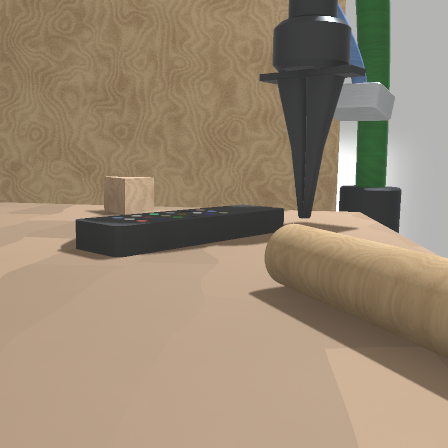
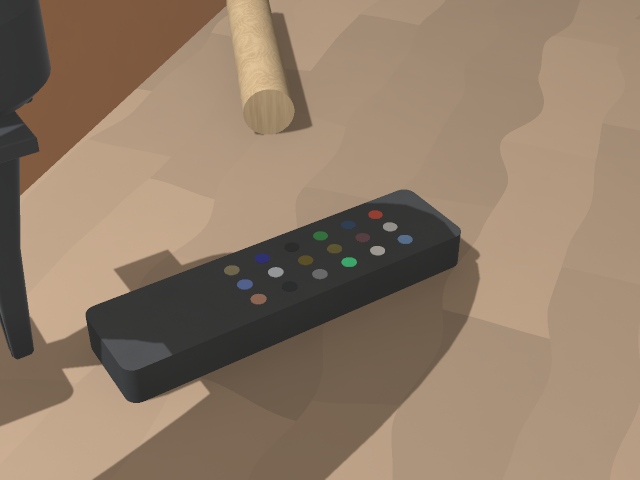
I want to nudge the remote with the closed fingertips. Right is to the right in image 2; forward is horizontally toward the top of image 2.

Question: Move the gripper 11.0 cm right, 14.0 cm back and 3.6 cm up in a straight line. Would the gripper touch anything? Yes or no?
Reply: No
